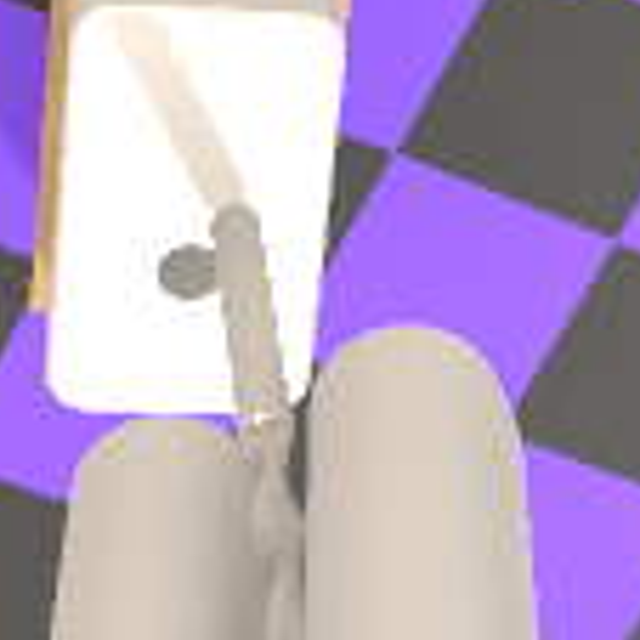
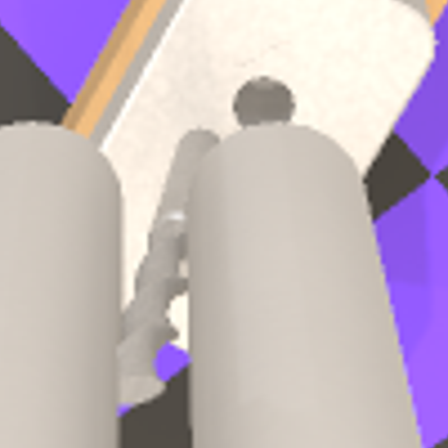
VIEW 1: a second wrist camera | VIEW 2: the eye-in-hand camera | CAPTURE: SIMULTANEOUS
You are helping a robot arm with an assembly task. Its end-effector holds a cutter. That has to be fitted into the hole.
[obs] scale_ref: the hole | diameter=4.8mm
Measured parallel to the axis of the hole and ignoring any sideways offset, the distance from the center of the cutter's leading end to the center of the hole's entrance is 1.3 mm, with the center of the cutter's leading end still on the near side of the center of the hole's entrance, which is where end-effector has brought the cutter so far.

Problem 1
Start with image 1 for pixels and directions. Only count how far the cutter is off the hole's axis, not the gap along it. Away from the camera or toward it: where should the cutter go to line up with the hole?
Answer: Away from it

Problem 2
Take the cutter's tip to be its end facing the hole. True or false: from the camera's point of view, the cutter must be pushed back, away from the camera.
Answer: True

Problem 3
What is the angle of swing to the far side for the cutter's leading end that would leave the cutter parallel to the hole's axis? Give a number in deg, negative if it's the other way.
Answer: 2

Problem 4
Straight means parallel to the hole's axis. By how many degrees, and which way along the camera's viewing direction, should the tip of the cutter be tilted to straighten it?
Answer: 2° away from the camera

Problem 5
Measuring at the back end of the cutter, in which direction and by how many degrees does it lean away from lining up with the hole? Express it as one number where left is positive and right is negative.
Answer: -4°

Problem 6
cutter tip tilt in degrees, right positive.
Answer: -4

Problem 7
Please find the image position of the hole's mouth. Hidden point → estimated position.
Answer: (189, 272)

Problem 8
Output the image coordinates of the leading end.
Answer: (234, 222)

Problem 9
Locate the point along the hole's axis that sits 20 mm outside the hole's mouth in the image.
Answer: (192, 448)

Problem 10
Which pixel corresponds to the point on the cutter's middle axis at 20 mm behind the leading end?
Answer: (262, 402)

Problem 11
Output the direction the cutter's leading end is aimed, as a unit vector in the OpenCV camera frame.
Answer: [-0.18, -0.38, 0.91]

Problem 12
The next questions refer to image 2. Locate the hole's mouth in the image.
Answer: (264, 106)

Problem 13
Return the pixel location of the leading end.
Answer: (200, 150)

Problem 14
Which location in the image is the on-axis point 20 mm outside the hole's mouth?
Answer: (263, 190)

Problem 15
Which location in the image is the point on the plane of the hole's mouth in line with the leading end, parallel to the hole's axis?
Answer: (200, 145)

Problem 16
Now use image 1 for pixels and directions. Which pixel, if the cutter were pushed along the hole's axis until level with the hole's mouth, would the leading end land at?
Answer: (234, 212)
